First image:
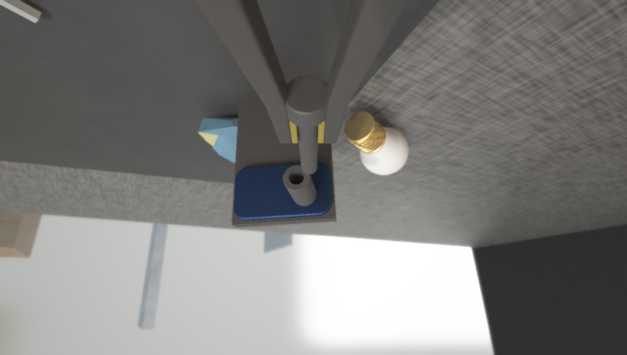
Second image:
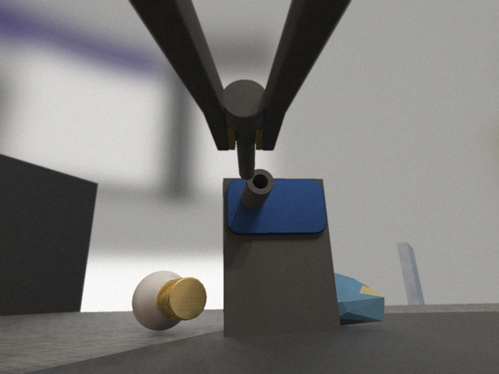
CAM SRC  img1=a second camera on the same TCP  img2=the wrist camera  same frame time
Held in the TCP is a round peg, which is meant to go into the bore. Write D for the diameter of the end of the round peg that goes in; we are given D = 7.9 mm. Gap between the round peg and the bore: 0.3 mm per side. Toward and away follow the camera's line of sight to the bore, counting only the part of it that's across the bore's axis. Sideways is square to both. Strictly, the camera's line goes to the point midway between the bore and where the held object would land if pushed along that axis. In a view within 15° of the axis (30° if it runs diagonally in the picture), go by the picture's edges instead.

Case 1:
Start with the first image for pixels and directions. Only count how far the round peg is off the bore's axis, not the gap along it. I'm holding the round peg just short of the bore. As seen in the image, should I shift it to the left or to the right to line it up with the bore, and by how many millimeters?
To the left, 8.3 mm
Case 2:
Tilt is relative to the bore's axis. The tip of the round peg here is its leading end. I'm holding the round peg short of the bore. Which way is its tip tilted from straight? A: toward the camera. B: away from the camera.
B
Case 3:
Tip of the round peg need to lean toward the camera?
Yes
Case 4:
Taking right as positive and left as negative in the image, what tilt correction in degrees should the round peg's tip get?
6°
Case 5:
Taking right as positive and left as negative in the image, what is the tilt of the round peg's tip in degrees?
-6°
